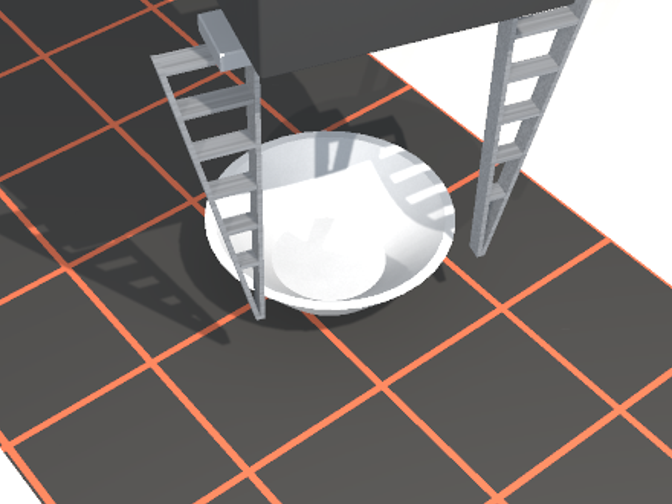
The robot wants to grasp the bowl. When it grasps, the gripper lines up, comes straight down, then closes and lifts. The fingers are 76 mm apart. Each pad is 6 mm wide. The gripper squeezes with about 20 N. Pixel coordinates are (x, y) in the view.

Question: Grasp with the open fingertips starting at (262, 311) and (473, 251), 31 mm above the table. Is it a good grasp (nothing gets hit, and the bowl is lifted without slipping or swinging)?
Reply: No.
